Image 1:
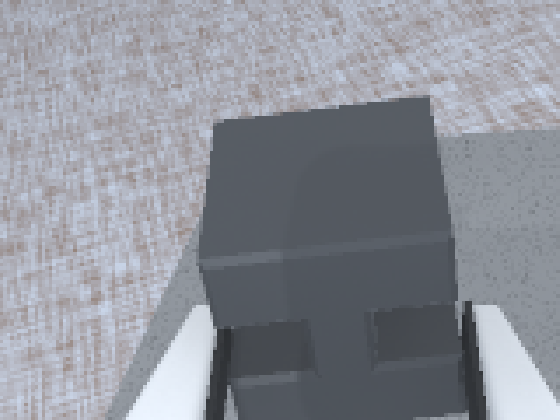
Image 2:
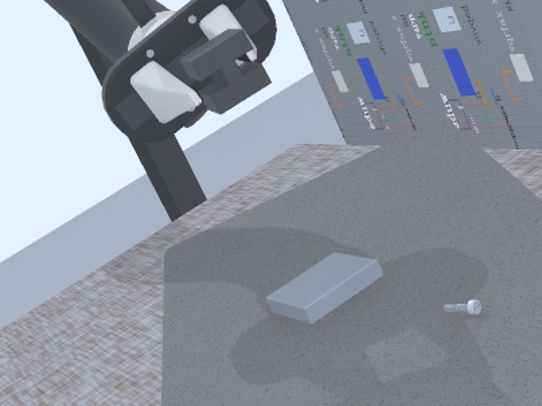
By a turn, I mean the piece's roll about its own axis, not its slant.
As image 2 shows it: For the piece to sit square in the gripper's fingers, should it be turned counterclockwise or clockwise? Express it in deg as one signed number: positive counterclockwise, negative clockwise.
+7

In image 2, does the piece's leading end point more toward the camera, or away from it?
Toward

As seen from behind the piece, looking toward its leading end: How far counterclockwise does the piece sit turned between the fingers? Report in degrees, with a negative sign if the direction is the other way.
+7
